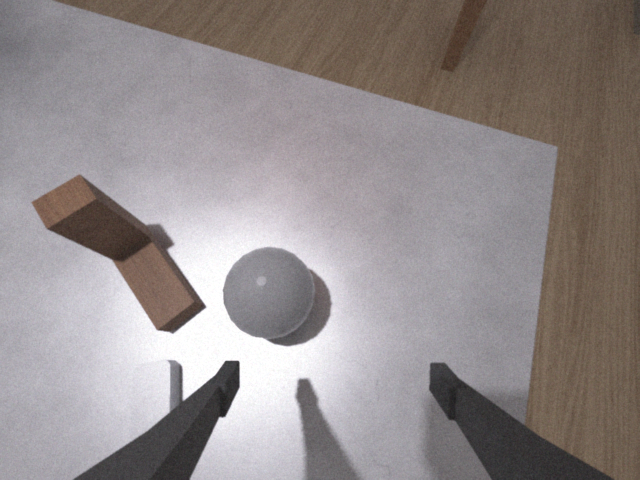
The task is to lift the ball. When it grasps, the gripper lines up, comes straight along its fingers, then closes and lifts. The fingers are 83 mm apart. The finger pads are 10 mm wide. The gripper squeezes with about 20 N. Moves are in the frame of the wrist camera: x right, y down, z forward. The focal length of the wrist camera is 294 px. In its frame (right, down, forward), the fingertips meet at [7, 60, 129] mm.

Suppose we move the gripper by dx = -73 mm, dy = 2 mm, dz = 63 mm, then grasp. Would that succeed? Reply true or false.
false

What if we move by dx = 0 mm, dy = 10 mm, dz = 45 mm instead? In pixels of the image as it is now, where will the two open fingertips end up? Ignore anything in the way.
[261, 356] and [400, 357]
